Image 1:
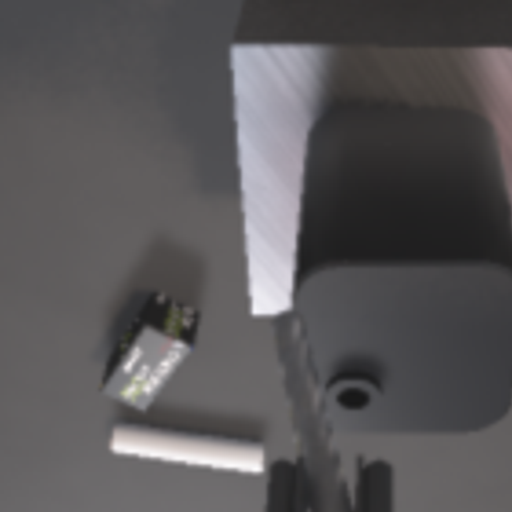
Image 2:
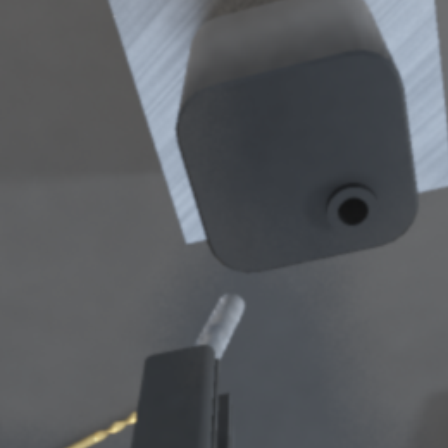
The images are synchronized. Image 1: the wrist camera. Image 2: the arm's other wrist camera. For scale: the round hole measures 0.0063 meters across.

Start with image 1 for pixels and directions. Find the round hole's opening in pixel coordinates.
(353, 398)
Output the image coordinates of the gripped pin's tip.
(287, 320)
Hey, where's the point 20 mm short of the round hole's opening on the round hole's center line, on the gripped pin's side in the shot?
(352, 483)
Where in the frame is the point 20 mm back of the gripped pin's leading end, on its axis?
(305, 397)
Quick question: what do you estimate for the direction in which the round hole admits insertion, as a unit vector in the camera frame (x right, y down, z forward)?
[0.00, -0.58, 0.82]
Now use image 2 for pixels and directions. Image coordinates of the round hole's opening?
(353, 211)
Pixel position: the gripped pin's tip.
(232, 304)
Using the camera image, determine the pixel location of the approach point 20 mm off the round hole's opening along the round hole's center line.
(364, 260)
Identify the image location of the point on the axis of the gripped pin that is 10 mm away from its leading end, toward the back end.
(222, 323)
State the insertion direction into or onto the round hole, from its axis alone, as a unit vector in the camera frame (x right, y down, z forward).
[0.01, -0.60, 0.80]
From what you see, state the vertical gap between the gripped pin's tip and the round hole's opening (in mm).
8 mm
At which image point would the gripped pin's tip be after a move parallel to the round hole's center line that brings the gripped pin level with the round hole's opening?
(232, 283)
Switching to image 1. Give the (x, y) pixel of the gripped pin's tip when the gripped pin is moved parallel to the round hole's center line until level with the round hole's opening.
(290, 286)
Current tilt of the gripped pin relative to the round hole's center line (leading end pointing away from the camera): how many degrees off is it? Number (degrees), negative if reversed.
+9
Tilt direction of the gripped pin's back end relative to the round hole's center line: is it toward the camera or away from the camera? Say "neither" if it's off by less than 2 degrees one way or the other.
toward
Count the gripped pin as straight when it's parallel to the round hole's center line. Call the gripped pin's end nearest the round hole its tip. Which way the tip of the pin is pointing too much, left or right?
It points too much to the left.
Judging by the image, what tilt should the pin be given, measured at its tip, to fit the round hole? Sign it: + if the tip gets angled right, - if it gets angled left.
11°
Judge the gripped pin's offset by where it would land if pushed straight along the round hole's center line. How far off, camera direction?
27 mm too close to the camera.
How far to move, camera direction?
27 mm away from the camera.
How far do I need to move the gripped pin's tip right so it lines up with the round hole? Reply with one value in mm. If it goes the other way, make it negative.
+12
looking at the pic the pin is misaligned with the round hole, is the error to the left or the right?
to the left
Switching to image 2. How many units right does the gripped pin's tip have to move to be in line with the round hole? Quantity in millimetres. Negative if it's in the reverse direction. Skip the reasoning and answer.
+26
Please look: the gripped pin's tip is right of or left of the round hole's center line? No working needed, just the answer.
left
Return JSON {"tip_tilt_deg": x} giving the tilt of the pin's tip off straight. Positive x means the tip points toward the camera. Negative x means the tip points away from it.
{"tip_tilt_deg": -10}
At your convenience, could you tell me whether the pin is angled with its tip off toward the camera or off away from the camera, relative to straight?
Away
